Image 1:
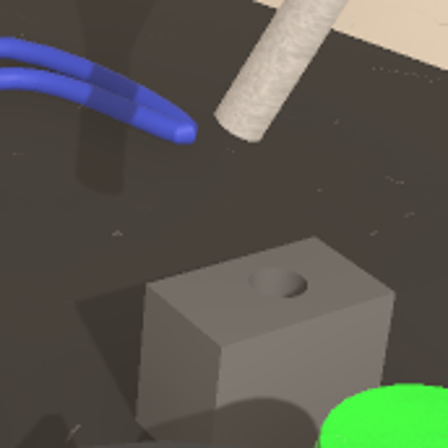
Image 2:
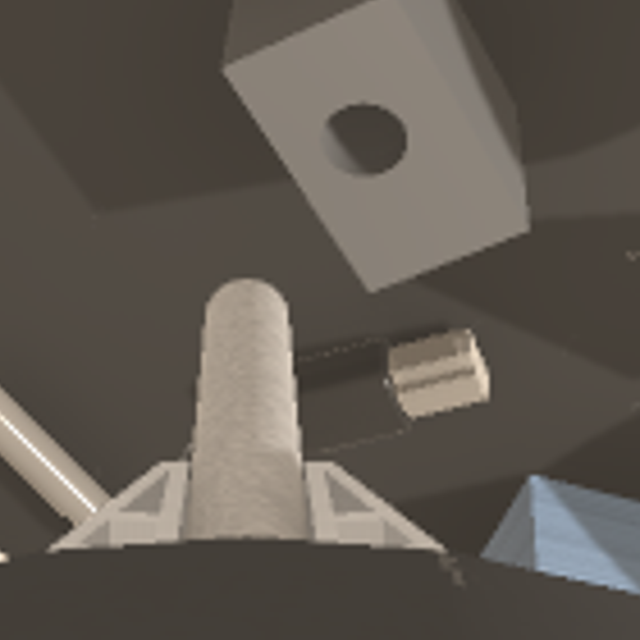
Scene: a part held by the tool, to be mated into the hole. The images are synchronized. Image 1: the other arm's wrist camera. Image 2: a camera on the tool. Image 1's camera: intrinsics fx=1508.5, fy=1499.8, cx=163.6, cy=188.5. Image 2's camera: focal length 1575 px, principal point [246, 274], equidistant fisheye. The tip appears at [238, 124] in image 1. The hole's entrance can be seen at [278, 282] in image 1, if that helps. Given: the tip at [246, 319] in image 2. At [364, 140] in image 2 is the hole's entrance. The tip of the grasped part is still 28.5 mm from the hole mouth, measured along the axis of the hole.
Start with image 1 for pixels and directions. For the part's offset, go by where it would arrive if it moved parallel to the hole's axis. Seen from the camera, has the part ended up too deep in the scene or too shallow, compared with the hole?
Too deep
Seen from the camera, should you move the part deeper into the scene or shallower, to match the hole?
Shallower
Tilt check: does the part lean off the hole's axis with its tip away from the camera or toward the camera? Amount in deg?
0°
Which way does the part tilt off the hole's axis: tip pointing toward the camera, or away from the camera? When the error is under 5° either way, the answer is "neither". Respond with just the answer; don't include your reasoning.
neither
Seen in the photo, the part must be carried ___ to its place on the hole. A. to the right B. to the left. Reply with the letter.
A
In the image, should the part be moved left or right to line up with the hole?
Right
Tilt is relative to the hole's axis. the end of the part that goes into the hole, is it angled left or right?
left
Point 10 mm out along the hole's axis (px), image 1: [283, 239]
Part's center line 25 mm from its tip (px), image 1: [301, 24]
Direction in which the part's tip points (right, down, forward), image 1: [-0.47, 0.76, 0.45]
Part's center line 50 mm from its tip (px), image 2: [246, 463]
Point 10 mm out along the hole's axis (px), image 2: [362, 181]
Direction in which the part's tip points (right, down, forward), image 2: [0.00, -0.25, 0.97]
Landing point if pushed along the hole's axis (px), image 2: [262, 190]
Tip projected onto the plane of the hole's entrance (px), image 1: [225, 247]
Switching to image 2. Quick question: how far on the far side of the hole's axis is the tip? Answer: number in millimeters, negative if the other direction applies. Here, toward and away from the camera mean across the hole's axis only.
9.9
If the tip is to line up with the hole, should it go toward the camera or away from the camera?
Toward
